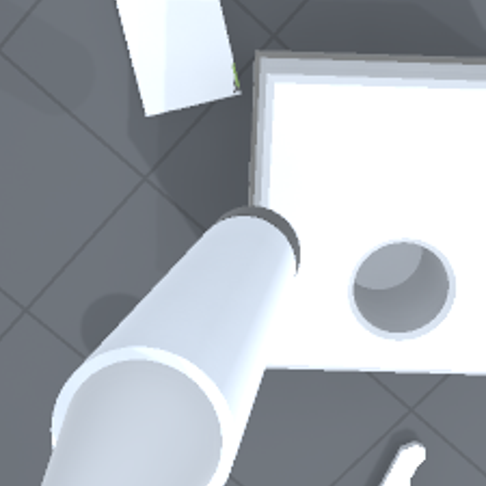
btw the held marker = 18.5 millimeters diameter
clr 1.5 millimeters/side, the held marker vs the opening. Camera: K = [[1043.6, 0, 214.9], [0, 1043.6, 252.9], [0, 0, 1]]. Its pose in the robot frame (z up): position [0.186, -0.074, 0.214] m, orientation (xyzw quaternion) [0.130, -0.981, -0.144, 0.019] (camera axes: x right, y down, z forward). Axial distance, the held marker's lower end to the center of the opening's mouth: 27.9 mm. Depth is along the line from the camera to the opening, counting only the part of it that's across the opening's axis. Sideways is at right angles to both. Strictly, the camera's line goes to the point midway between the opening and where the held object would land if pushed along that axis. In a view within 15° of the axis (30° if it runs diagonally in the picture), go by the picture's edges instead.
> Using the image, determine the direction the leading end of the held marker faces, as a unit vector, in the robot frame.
[-0.17, 0.07, -0.98]

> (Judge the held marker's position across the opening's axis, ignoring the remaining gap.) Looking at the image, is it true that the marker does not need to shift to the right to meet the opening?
No

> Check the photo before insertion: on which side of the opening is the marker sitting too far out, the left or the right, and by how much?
The left, 26 mm

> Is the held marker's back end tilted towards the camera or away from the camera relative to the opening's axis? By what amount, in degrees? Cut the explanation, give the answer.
9° towards

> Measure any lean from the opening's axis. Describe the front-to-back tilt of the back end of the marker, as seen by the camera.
Leaning toward the camera

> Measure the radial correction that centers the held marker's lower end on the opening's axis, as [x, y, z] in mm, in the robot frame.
[-37.6, 7.6, 0.0]

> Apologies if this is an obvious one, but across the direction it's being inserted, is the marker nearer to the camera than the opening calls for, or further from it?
nearer

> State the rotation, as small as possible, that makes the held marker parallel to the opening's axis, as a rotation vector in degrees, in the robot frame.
[-4, -10, 0]

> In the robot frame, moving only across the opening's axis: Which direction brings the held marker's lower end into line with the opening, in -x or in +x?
-x

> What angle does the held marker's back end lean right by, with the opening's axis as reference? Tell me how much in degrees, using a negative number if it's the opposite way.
-6
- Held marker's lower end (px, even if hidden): (252, 252)
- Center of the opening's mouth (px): (402, 290)
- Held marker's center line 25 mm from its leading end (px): (236, 279)
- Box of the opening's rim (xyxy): [354, 244, 450, 334]
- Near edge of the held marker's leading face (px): (239, 212)
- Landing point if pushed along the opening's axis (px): (248, 215)
